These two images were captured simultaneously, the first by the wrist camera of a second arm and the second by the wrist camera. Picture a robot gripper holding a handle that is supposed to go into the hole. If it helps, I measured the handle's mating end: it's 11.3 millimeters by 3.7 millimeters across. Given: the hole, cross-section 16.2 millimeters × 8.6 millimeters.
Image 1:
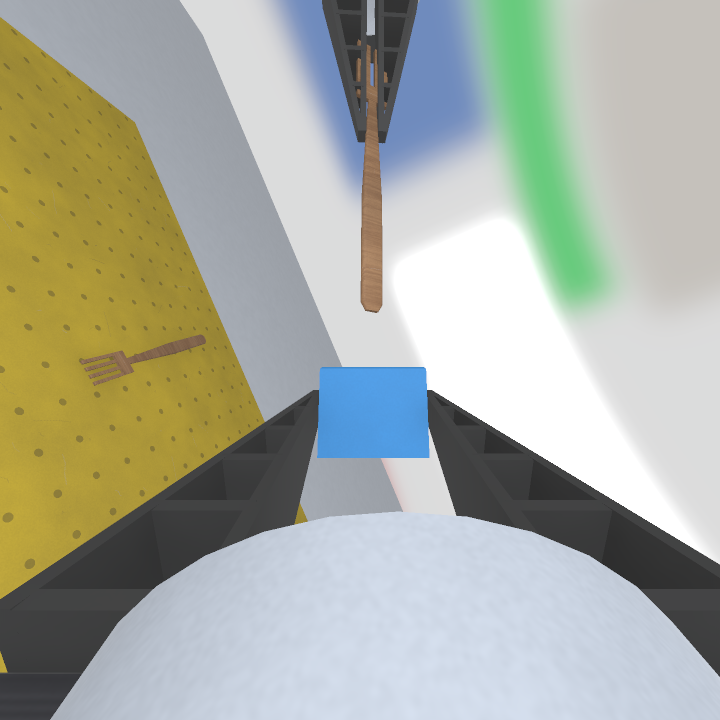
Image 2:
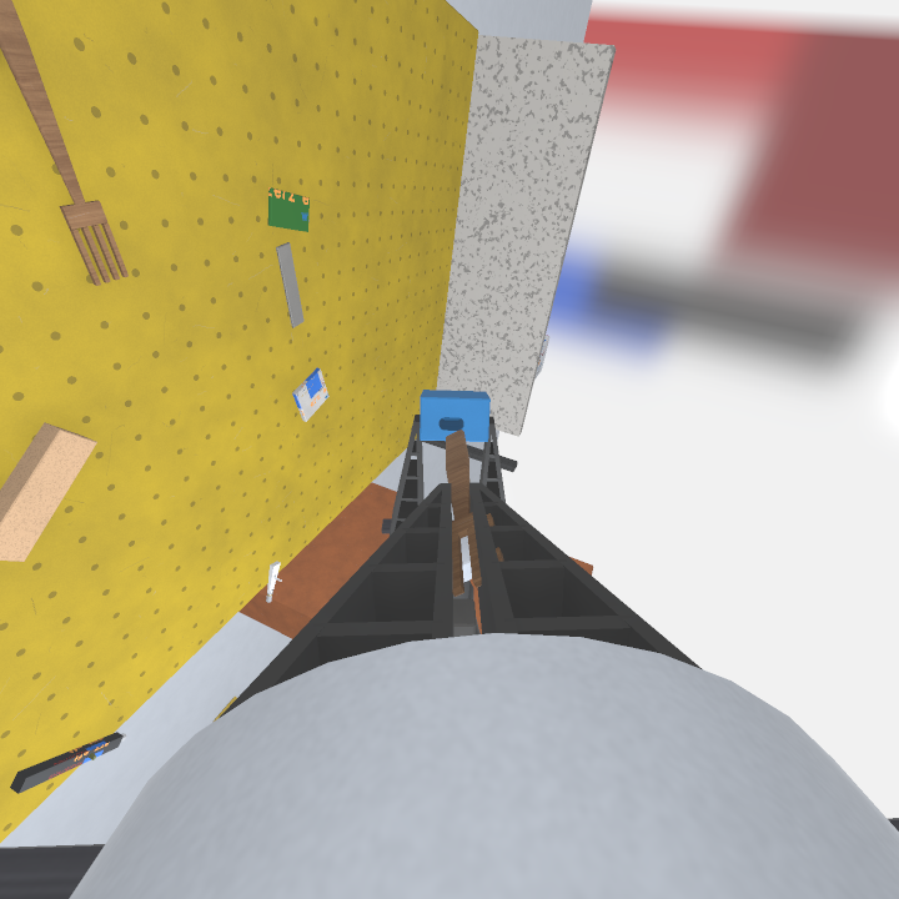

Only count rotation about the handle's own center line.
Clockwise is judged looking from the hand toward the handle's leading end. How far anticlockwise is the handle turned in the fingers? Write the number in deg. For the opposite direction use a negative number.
24

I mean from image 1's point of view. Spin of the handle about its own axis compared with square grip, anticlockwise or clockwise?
clockwise

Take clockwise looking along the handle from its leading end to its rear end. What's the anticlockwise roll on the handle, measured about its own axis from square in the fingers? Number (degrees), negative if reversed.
-24
